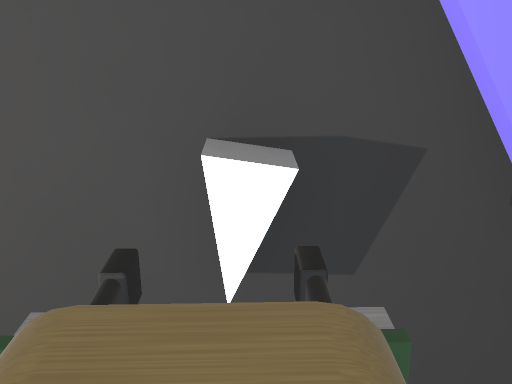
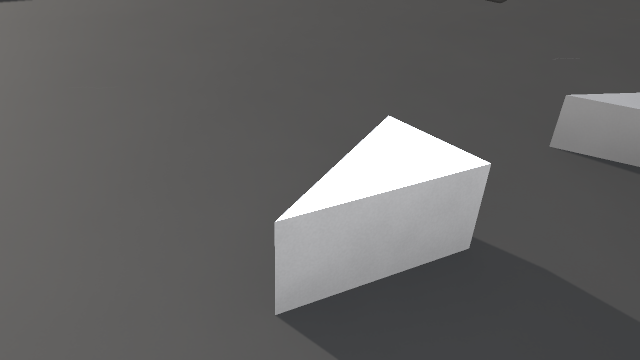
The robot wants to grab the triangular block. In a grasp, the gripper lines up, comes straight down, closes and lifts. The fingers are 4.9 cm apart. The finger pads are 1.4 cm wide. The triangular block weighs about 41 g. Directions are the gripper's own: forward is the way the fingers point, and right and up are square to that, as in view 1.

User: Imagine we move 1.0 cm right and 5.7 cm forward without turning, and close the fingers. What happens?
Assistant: It's held firmly, and lifts cleanly.

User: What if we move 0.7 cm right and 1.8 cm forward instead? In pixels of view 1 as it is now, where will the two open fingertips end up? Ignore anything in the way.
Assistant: (171, 247) and (310, 245)

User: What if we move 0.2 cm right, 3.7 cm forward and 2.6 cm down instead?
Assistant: (168, 288) and (289, 286)

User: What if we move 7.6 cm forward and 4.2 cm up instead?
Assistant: (167, 106) and (279, 104)

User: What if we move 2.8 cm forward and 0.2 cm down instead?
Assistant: (155, 241) and (287, 240)

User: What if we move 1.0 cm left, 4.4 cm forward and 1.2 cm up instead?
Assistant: (135, 193) and (259, 191)
